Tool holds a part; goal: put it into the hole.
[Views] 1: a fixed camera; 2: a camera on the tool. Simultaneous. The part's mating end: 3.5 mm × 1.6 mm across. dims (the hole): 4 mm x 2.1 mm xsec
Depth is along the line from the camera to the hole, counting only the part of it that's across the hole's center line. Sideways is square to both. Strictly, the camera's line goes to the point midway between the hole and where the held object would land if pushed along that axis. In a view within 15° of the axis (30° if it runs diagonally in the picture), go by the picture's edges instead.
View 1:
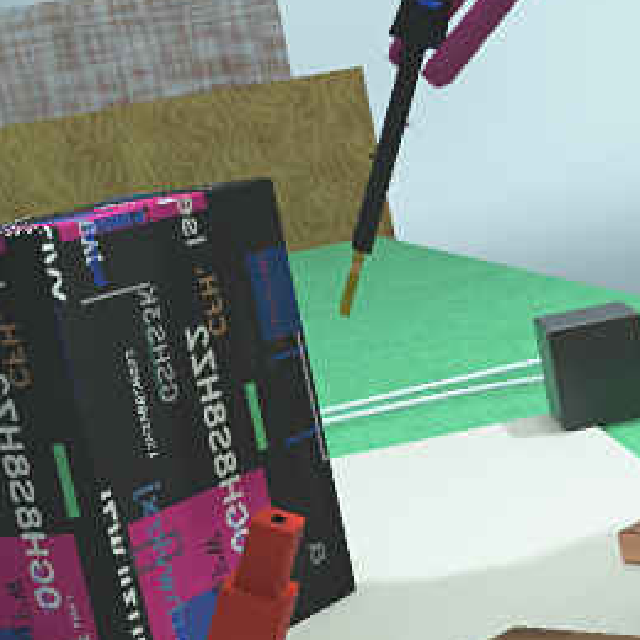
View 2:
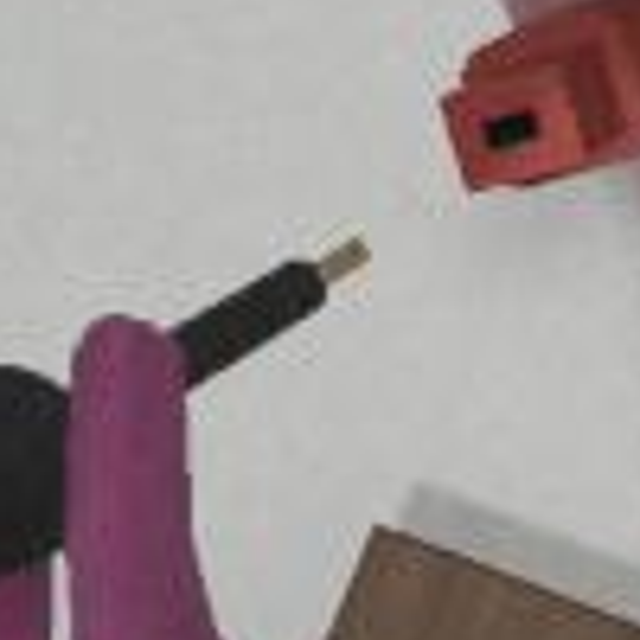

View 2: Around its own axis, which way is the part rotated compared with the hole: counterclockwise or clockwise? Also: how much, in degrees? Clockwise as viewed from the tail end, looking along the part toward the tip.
Can't tell exactly from this view: somewhere between 1° clockwise and 30° counterclockwise. A closer look or another angle would help.
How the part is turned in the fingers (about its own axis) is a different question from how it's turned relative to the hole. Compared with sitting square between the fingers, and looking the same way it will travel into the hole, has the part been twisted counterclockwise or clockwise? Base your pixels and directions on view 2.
clockwise
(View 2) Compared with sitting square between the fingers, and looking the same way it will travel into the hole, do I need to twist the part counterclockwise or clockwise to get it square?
counterclockwise
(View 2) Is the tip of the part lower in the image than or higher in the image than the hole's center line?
lower
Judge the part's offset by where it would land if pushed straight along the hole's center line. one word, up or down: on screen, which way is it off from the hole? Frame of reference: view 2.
down
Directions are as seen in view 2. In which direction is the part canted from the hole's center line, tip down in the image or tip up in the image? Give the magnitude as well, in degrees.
0°
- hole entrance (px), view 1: (278, 519)
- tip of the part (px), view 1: (343, 313)
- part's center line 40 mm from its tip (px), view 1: (407, 77)
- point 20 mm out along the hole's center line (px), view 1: (307, 408)
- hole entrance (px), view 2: (511, 129)
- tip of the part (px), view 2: (342, 260)
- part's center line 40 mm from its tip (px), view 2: (51, 436)
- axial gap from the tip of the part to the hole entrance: 37 mm
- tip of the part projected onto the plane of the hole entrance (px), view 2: (518, 151)
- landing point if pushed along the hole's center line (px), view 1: (287, 522)
